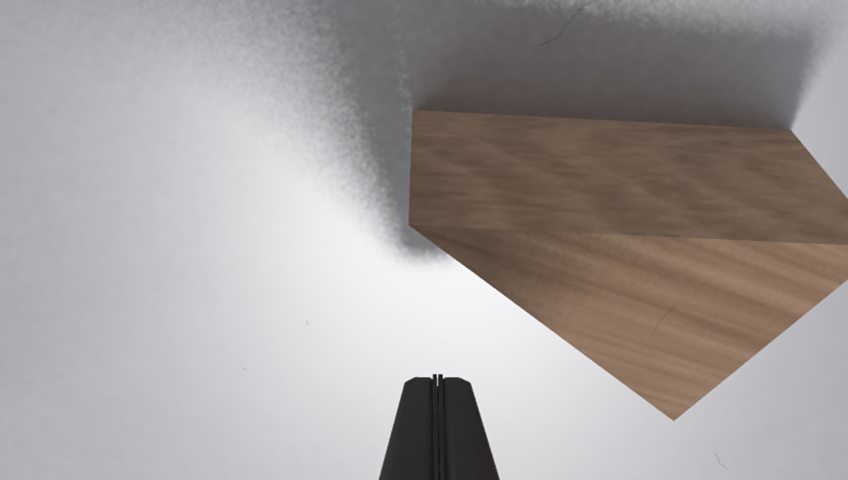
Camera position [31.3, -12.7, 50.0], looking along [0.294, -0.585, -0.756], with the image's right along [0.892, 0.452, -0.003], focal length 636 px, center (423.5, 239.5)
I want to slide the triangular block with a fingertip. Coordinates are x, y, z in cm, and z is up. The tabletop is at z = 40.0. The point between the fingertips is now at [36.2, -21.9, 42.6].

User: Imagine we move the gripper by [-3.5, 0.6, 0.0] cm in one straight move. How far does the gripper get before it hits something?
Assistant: All the way
